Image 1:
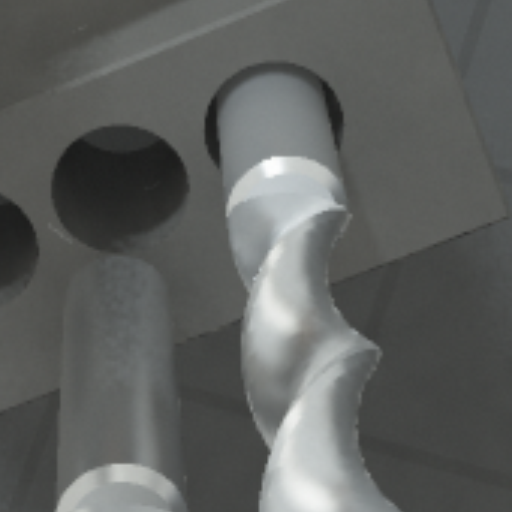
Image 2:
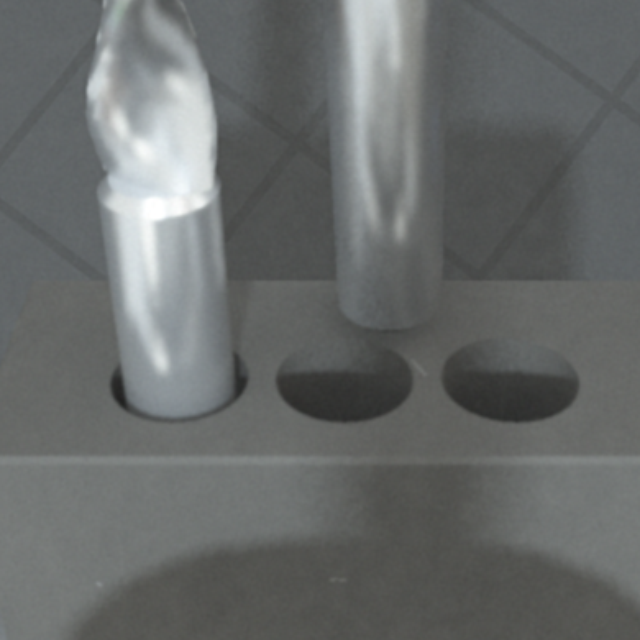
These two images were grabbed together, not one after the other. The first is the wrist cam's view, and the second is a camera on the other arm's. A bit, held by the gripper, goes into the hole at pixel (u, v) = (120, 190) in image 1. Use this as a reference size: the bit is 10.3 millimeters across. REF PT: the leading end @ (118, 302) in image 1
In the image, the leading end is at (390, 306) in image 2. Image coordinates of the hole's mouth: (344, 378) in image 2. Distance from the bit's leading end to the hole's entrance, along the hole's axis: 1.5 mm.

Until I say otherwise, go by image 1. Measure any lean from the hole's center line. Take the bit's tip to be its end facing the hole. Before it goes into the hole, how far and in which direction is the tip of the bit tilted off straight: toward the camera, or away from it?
4° away from the camera
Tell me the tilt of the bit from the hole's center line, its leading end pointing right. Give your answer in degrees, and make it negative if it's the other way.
-1
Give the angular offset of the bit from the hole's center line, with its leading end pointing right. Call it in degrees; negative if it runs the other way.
-1
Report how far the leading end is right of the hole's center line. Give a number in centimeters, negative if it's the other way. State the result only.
-0.01
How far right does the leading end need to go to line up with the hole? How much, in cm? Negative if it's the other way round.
0.01
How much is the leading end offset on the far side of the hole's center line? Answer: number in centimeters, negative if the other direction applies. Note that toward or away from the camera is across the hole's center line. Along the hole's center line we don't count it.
1.08
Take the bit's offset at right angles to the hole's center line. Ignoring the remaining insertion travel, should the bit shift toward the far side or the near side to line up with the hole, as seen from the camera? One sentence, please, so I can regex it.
It should shift toward the near side.
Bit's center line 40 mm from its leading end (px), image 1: (121, 485)
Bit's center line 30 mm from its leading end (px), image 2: (384, 19)
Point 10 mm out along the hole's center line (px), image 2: (344, 289)
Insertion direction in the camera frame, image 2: [0.00, 0.80, 0.60]
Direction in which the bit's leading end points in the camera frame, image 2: [0.04, 0.76, 0.65]
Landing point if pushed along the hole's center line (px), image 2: (389, 318)
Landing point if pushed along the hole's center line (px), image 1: (118, 295)
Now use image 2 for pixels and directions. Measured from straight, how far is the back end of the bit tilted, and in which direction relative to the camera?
3°, toward the camera
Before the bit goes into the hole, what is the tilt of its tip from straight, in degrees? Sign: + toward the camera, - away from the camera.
-3°
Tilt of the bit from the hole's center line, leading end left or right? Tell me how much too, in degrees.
Right, 2°
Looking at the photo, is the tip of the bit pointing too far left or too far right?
It's pointing too far right.
